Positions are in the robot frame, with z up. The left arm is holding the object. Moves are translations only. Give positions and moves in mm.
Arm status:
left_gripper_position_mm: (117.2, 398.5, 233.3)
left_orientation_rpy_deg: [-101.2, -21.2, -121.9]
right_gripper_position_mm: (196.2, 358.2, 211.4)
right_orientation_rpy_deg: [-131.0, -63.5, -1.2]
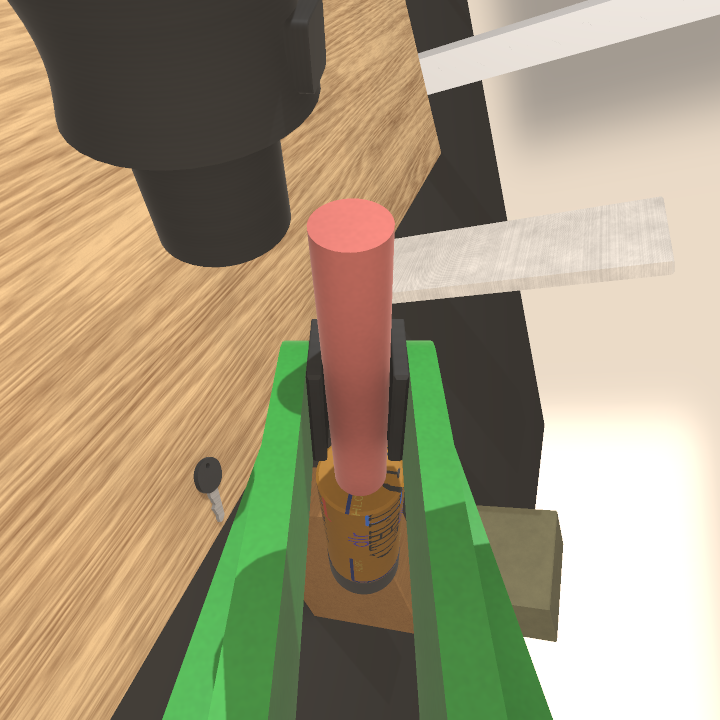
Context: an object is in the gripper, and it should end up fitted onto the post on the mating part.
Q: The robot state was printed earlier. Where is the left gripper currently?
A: (117.2, 398.5, 233.3)
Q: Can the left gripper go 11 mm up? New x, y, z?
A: (117.2, 398.5, 244.3)
